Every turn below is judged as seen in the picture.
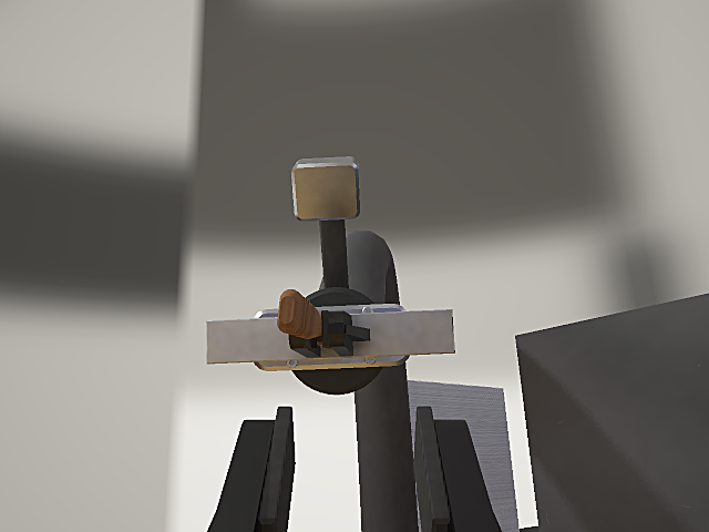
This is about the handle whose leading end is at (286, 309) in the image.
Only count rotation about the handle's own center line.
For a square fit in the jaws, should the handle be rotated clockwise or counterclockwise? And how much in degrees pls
9° counterclockwise
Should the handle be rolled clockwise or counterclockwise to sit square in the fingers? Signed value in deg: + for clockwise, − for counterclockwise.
-9
